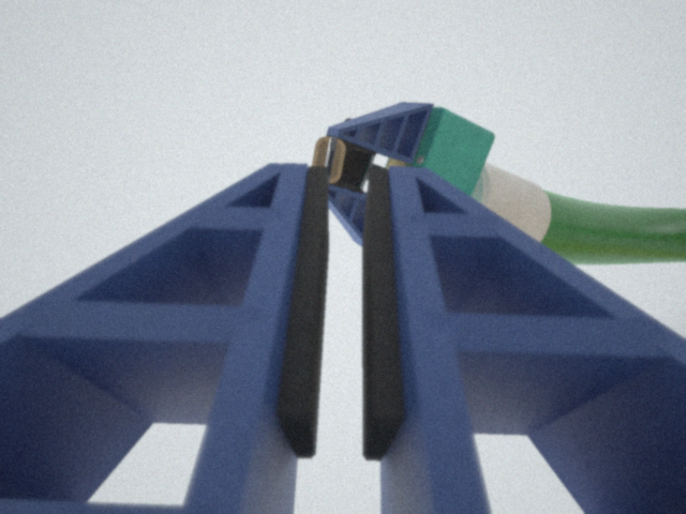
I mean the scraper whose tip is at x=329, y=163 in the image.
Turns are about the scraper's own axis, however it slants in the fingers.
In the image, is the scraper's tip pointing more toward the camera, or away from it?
toward
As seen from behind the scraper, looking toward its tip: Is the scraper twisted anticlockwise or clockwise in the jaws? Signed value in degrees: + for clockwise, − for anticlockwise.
7
